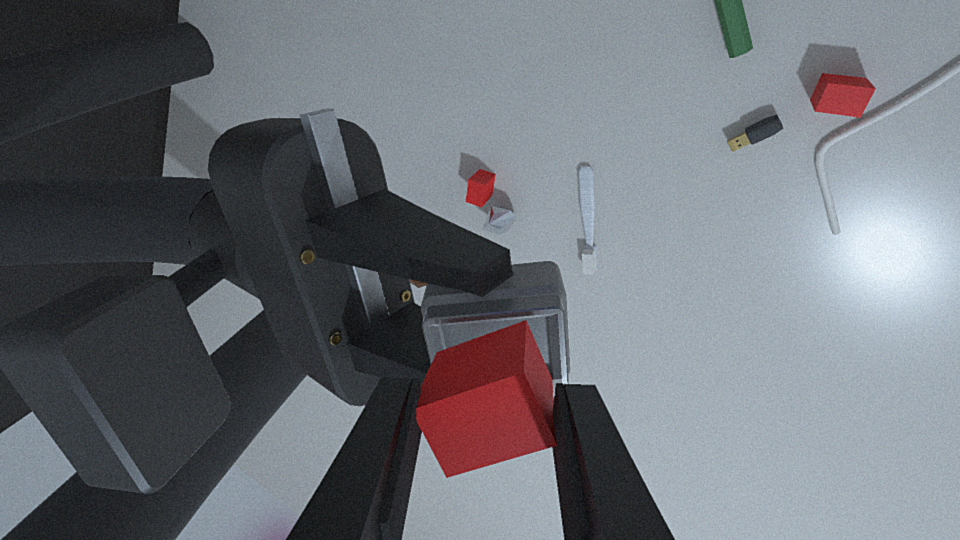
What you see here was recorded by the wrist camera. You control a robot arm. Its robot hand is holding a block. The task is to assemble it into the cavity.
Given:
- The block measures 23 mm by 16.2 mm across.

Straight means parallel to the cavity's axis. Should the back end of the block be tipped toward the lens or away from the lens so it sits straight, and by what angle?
Away from the lens, 12°

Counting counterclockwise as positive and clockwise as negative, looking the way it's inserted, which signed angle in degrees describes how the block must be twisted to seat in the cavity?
-17°

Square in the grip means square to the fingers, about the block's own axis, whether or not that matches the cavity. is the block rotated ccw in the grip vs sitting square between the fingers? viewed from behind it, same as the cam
yes

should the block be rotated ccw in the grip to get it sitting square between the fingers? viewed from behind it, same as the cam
no

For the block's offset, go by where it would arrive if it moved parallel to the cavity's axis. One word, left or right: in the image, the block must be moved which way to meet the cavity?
right

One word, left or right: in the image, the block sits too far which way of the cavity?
left

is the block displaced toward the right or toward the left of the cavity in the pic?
toward the left

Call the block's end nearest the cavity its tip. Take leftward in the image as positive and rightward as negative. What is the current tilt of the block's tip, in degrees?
-4°

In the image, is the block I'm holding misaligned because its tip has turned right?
Yes

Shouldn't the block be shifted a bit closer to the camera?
No
